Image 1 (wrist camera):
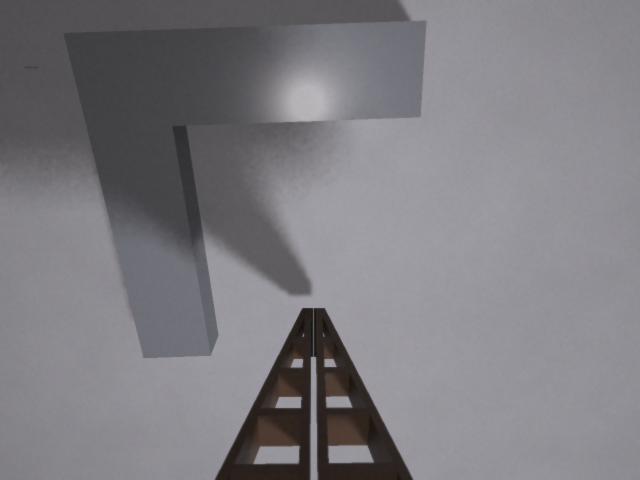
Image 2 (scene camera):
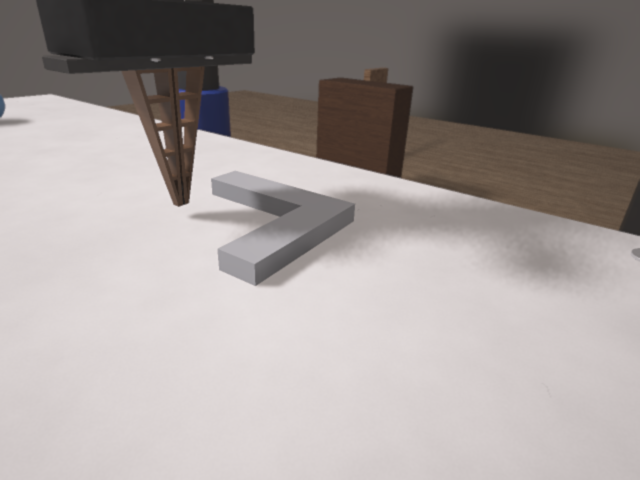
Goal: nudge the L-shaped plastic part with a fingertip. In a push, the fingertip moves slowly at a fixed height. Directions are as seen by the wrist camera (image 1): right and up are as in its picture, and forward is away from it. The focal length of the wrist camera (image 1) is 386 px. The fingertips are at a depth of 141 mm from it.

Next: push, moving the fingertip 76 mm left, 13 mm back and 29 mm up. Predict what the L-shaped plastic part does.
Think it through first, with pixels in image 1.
The push goes from (313, 314) to (84, 233).
In image 1, it goes mostly left.
The center of mass is at (208, 162).
The push's line passes below the center of mass.
Pushing left, below the center of mass, turns it clockwise.
Answer: It slides, and turns clockwise by about 35° (seen from above).
